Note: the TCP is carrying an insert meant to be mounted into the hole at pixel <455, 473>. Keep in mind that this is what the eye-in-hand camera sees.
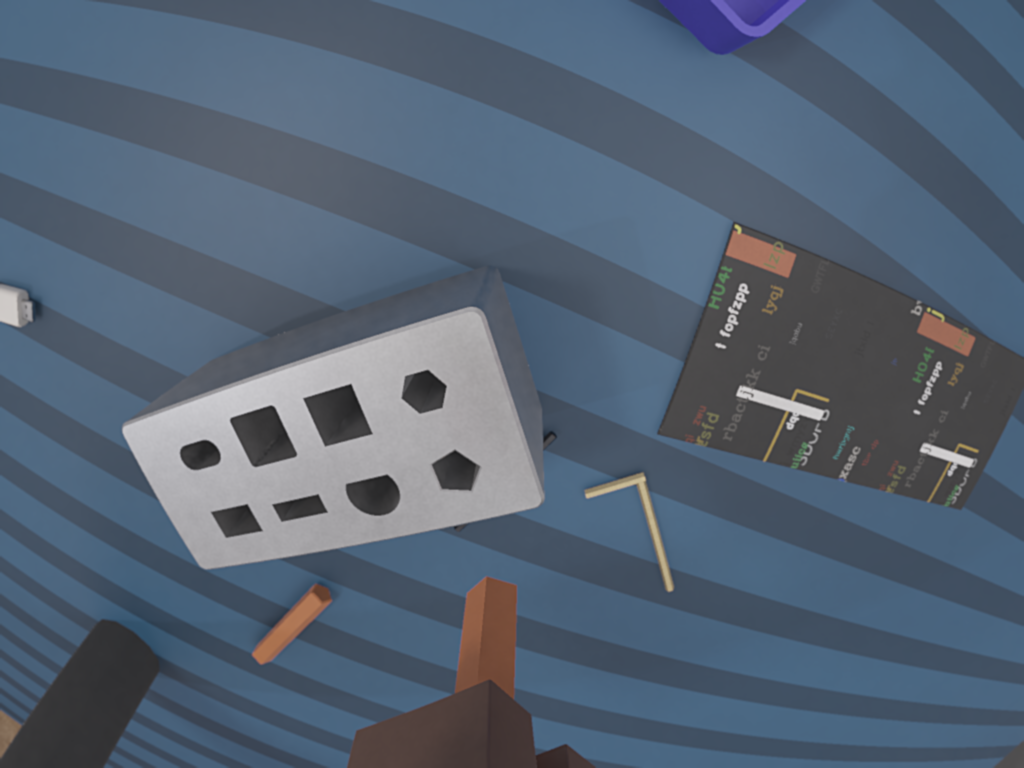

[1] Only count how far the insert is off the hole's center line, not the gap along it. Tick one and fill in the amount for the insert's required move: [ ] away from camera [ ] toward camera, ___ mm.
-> Toward camera, 4.9 mm
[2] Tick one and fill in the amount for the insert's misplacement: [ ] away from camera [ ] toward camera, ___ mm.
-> Away from camera, 4.9 mm
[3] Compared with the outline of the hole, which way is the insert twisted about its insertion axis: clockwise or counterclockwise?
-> It's twisted counterclockwise.
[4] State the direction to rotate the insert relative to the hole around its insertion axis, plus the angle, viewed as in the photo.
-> clockwise, 16°
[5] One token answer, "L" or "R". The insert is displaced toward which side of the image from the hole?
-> R
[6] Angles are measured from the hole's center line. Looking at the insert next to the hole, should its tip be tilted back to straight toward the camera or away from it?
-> Its tip should be tilted back away from the camera.
